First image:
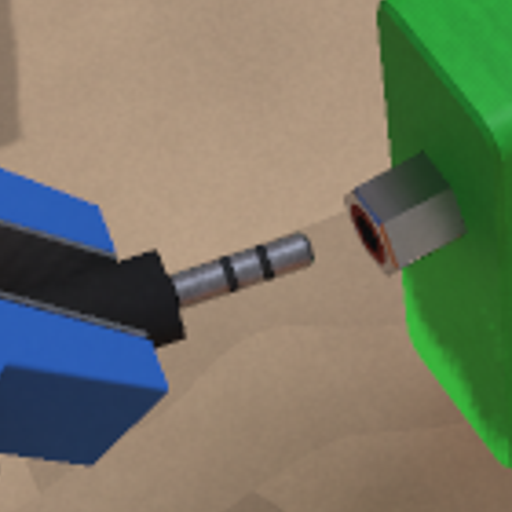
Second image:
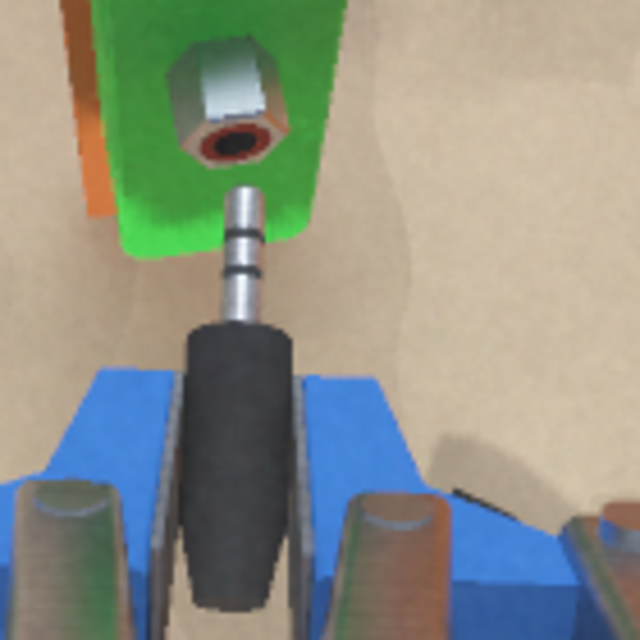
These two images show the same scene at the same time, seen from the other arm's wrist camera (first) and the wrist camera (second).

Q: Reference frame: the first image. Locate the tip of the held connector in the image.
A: (310,247)
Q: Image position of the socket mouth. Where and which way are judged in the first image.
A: (368,234)
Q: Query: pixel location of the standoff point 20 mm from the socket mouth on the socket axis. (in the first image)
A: (188,330)
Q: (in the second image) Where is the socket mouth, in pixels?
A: (235,143)
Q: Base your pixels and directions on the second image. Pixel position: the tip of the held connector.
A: (245,191)
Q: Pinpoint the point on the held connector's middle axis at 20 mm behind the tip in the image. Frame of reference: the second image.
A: (237,409)
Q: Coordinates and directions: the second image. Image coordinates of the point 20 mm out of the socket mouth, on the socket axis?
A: (275,347)
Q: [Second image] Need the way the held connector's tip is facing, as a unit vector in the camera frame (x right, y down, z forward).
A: [0.04, -0.94, 0.33]
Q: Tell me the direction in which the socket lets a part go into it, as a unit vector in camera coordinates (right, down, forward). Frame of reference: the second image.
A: [-0.17, -0.93, 0.33]
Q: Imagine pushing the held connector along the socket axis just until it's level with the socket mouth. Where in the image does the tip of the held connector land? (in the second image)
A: (233,129)
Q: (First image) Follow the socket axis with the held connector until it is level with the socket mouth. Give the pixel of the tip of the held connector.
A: (365,217)
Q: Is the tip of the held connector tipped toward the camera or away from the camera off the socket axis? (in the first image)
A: toward
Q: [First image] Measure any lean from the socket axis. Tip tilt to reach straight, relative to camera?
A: 7° away from the camera.
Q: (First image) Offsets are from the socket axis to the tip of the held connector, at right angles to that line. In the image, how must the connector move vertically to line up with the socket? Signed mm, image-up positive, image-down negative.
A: -1.5 mm
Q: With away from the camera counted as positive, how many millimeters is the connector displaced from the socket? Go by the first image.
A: -1.9 mm
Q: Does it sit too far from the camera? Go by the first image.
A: No.
